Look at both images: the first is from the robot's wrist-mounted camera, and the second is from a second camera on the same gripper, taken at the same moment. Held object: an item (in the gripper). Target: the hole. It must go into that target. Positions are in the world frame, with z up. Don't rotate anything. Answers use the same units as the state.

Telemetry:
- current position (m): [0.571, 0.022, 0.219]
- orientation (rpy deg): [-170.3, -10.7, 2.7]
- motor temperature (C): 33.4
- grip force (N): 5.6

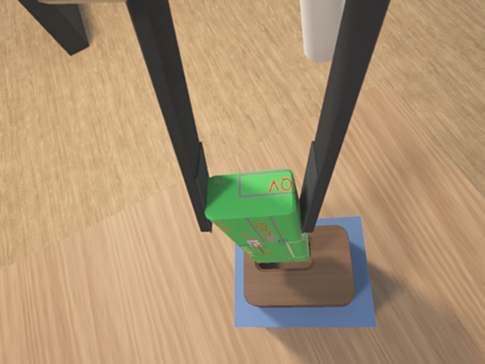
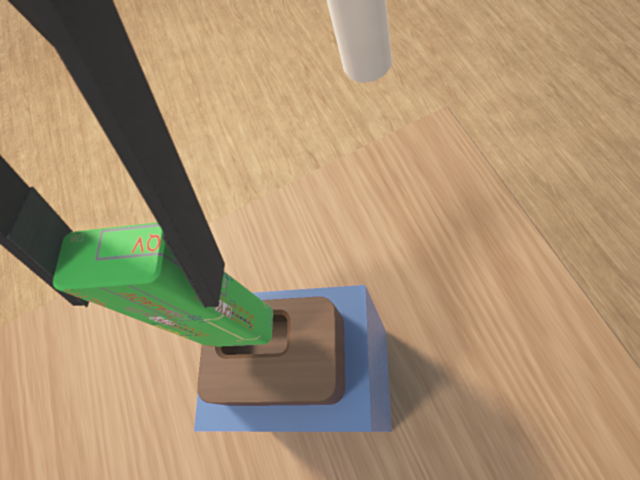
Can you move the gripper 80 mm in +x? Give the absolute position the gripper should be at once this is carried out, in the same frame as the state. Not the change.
[0.651, 0.022, 0.219]
